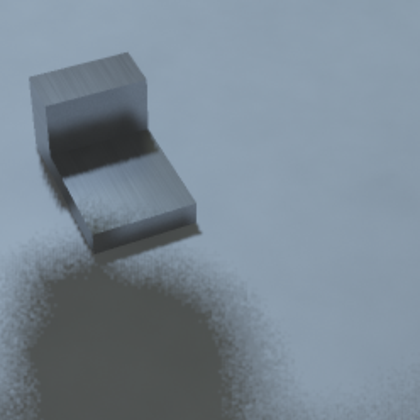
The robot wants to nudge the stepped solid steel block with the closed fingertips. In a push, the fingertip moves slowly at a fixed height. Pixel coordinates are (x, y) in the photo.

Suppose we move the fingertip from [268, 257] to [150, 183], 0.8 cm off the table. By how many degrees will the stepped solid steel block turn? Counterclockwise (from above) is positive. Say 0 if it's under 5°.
0

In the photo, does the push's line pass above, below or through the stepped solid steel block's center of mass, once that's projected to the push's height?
Through it

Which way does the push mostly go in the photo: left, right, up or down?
left
